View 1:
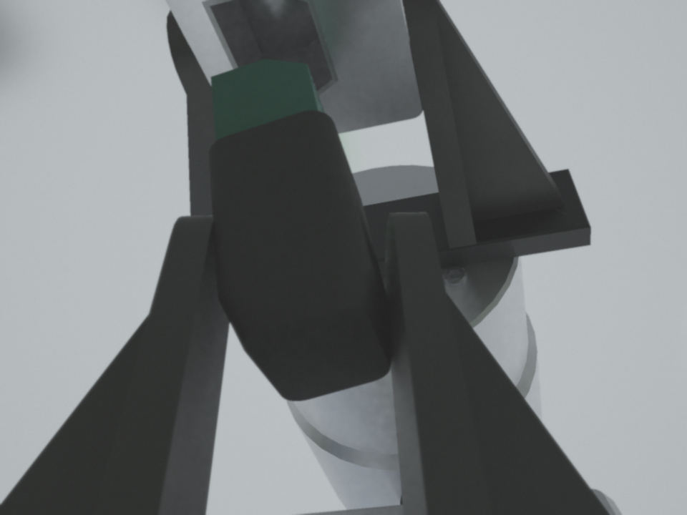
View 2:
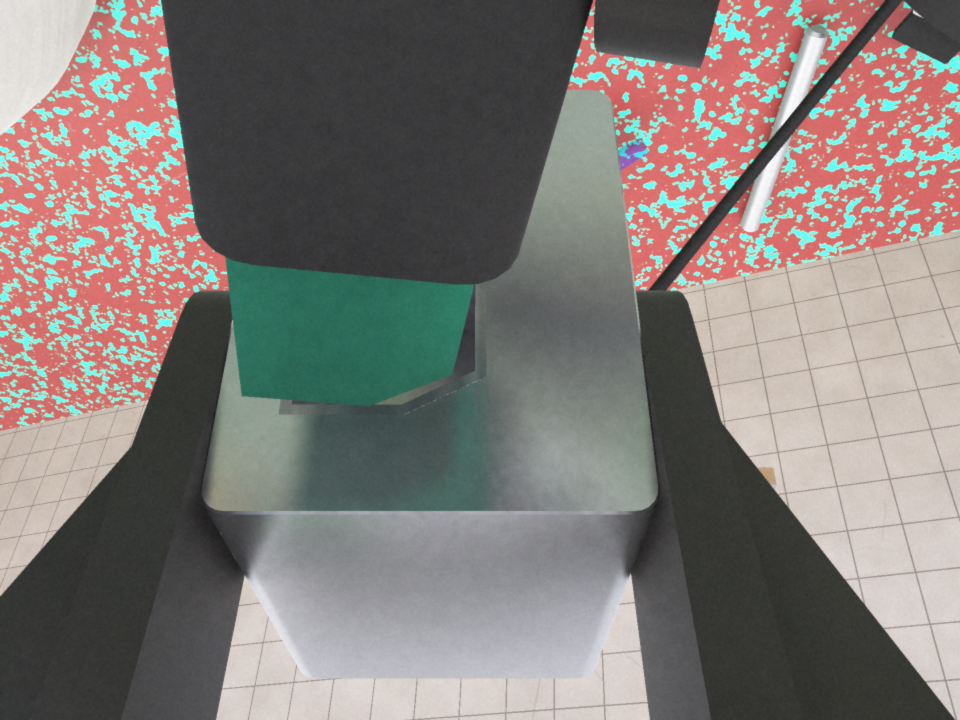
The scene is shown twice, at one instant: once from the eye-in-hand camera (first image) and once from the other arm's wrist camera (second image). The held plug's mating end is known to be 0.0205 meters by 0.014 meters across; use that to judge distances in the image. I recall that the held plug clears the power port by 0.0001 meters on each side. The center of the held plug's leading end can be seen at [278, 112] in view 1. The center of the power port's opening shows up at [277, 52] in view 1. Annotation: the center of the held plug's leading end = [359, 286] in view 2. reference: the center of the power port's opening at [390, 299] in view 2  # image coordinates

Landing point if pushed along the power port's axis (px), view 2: [370, 349]
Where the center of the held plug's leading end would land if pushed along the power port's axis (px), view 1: [280, 79]
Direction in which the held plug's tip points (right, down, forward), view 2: [-0.15, 0.55, 0.82]
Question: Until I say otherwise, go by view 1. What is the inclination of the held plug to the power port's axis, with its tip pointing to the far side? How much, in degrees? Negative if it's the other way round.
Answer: +3
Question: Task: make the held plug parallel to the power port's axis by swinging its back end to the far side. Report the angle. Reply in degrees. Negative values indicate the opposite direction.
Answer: +3
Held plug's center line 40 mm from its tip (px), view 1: [315, 324]
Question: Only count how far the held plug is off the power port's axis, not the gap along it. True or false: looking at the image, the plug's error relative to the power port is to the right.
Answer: True
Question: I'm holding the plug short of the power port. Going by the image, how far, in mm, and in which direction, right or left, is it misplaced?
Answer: 1 mm, right
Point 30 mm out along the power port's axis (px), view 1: [269, 193]
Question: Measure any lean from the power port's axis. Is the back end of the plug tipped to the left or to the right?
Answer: right
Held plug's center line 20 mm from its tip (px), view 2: [375, 63]
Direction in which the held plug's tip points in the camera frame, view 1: [-0.17, -0.77, 0.61]
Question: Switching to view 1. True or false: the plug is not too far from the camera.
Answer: False
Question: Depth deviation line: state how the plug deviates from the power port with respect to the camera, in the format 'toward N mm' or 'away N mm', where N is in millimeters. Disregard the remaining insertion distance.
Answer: away 5 mm
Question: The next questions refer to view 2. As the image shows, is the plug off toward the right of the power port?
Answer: No
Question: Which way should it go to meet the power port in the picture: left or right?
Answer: Right
